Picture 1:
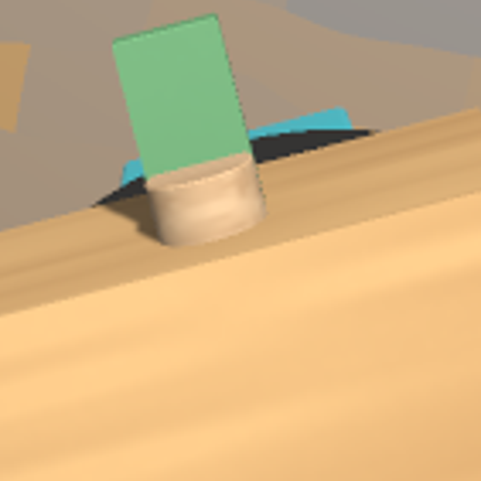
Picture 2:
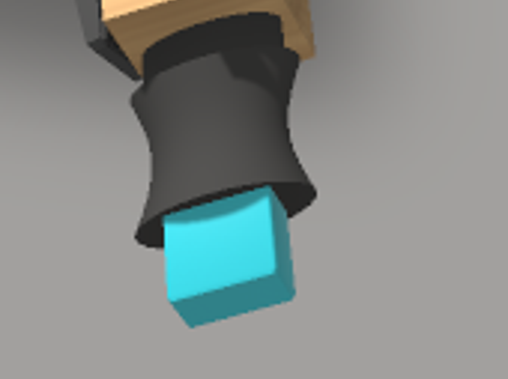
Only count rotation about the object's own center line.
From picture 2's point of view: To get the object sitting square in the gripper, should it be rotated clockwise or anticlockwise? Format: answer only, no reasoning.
anticlockwise

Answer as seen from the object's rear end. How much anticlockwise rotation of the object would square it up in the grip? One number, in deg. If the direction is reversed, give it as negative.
-16

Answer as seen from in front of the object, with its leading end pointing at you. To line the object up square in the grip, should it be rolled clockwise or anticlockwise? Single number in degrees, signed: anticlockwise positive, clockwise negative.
+16

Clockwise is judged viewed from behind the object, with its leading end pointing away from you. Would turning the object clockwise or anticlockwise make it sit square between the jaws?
clockwise
